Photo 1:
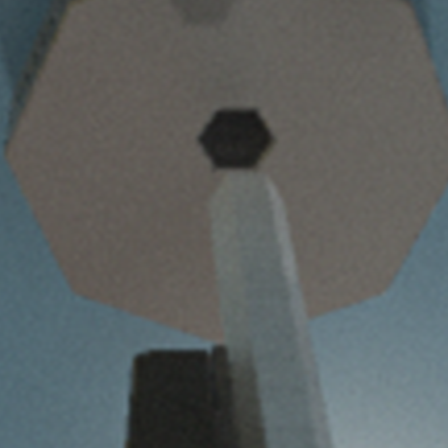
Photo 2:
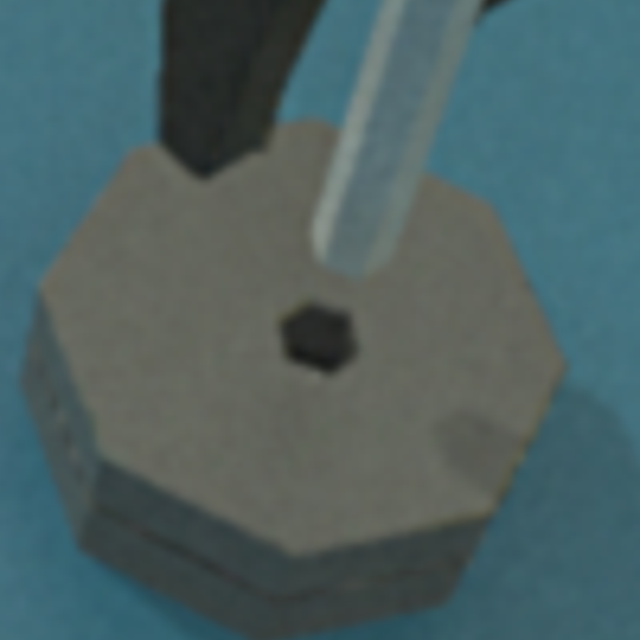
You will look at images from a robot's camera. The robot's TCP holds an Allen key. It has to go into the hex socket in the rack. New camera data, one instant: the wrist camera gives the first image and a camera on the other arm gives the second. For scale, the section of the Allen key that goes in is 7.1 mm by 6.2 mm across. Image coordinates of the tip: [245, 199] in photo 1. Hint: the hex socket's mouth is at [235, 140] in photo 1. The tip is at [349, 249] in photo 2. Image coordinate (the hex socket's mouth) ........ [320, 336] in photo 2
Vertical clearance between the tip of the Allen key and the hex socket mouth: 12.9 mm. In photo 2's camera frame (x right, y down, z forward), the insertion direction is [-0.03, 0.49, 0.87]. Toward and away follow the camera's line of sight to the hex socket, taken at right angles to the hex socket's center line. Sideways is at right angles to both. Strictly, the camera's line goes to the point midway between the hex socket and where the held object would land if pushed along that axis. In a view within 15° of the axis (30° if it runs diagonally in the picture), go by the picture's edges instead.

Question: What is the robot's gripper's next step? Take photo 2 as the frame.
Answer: It's lined up and straight, so slide it straight in.
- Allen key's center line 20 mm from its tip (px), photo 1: [263, 310]
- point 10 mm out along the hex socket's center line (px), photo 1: [242, 184]
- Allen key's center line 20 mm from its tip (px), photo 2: [399, 99]
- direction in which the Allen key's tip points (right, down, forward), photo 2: [-0.03, 0.49, 0.87]
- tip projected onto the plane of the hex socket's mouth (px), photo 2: [320, 336]
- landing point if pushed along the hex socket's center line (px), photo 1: [236, 141]
